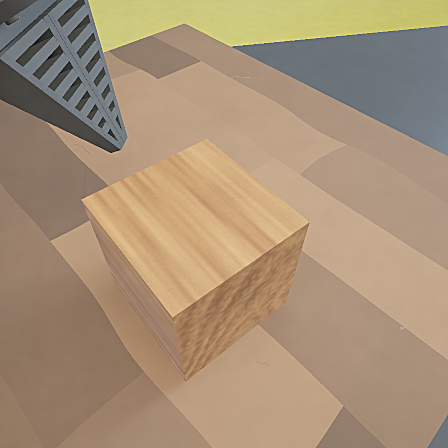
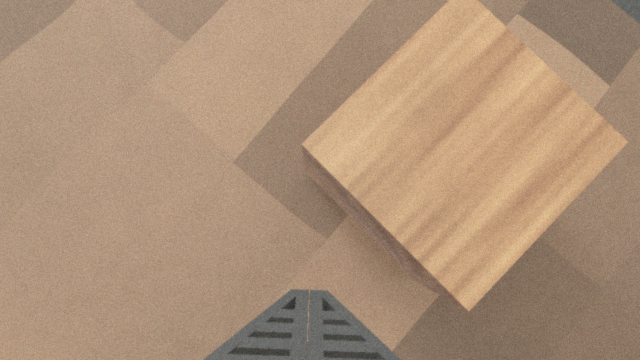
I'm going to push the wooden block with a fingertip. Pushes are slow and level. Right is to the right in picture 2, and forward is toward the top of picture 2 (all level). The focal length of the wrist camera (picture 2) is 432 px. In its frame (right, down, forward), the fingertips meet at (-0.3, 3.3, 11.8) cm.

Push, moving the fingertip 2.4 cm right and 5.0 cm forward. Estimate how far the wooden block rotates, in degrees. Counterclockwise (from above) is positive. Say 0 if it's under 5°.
-25
